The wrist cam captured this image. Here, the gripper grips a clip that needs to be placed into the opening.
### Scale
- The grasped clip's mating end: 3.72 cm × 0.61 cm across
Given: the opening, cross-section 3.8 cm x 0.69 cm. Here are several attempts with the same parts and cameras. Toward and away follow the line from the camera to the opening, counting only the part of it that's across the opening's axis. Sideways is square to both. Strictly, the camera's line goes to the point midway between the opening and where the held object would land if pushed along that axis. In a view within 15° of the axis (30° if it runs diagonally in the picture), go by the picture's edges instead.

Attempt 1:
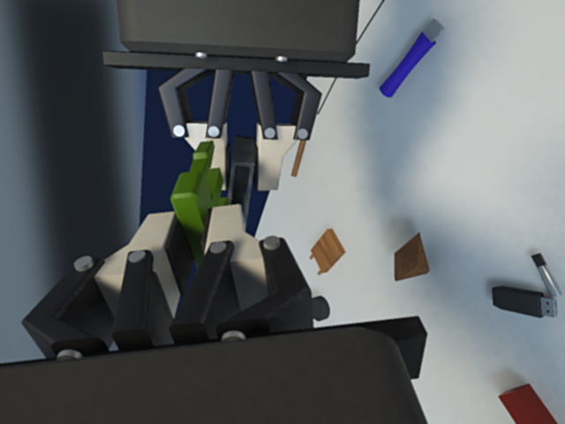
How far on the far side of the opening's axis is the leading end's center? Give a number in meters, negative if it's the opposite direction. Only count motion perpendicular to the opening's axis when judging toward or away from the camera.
-0.014
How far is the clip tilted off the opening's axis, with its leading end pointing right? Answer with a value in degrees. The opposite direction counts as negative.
2
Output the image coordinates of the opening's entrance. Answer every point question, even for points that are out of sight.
(238, 202)
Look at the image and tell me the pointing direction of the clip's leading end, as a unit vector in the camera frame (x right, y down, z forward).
[-0.01, -0.62, 0.79]

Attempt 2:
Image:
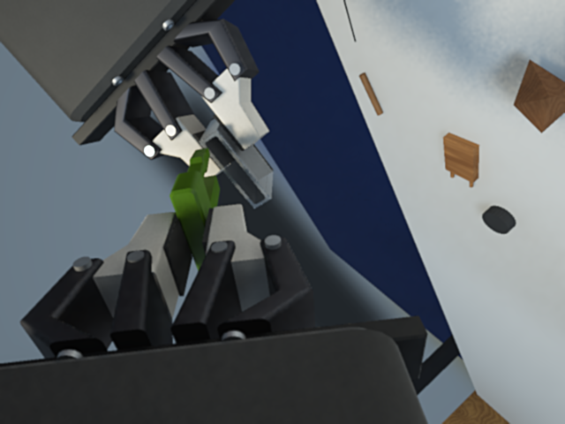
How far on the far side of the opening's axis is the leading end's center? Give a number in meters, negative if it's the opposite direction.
0.007
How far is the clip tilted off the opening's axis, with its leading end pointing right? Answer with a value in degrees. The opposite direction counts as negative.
-4
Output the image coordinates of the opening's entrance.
(236, 172)
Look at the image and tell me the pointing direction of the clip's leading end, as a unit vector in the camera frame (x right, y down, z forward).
[-0.07, -0.53, 0.84]

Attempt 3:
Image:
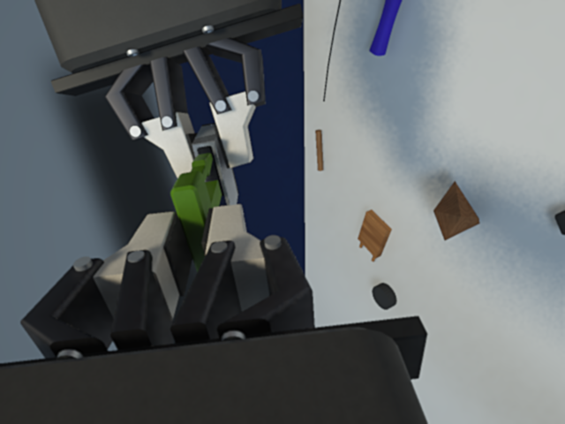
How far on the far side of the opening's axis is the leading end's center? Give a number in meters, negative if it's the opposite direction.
0.000
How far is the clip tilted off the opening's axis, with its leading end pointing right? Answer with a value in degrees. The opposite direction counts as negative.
0
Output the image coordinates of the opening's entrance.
(214, 184)
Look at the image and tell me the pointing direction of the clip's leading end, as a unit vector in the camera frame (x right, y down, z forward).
[-0.05, -0.47, 0.88]
